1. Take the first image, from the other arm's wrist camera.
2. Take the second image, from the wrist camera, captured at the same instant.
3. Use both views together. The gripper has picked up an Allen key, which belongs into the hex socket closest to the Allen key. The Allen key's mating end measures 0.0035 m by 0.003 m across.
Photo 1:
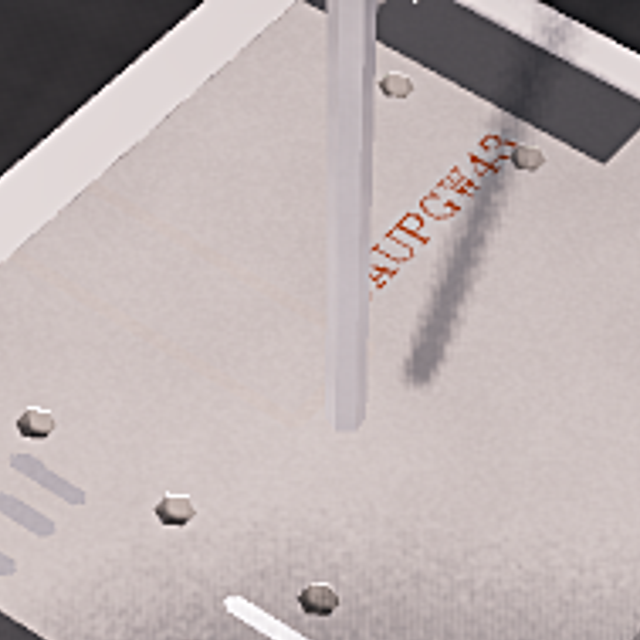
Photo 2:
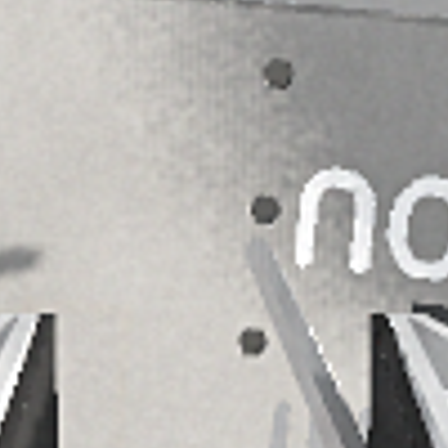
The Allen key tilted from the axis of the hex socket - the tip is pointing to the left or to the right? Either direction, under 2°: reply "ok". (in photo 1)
Right

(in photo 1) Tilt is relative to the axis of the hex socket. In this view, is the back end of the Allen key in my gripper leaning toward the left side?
Yes

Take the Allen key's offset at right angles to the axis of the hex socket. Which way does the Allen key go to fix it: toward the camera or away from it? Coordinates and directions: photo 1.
Toward the camera, 1.2 mm.

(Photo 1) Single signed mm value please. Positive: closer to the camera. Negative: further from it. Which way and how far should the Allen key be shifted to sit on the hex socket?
1.2

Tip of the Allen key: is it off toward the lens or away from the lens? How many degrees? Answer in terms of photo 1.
Away from the lens, 4°

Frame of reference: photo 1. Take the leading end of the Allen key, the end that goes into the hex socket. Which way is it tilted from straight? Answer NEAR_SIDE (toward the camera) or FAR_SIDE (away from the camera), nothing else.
FAR_SIDE

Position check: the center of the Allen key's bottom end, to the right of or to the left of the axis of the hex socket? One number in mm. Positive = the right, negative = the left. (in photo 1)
+0.8
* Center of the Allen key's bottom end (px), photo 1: (345, 419)
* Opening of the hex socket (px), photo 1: (318, 599)
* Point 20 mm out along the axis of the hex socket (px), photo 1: (332, 460)
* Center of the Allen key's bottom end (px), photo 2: (258, 252)
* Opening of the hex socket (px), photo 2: (265, 210)
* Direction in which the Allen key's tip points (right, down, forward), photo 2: [-0.09, -0.17, 0.98]
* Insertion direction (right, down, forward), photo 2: [0.00, -0.15, 0.99]
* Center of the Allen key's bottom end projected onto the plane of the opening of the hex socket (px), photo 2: (253, 208)
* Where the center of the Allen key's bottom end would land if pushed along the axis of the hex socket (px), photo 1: (328, 590)
